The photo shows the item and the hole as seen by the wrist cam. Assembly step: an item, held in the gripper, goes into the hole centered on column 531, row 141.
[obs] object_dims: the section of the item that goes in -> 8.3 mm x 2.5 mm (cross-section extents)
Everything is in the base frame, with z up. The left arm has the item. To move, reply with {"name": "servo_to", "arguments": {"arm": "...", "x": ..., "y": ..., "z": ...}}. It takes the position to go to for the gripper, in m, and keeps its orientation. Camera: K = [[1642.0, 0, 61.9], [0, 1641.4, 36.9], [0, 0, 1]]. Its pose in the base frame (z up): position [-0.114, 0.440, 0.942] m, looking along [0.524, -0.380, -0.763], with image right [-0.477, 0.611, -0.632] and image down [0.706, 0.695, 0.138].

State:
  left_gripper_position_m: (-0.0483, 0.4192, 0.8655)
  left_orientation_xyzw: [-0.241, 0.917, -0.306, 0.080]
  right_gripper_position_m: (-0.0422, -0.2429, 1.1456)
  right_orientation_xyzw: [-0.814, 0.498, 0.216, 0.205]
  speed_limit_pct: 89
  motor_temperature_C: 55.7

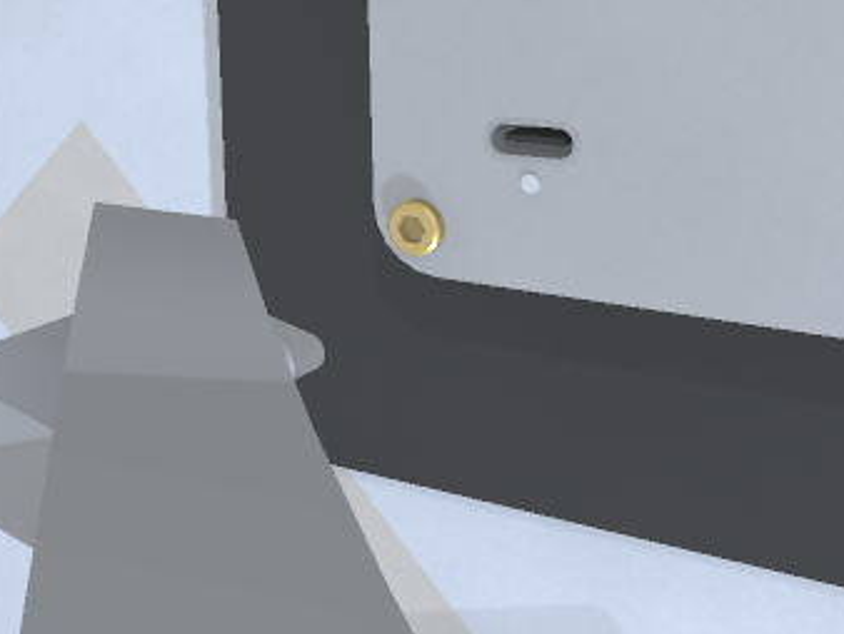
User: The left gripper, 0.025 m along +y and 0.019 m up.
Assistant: {"name": "servo_to", "arguments": {"arm": "left", "x": -0.0483, "y": 0.4442, "z": 0.8845}}
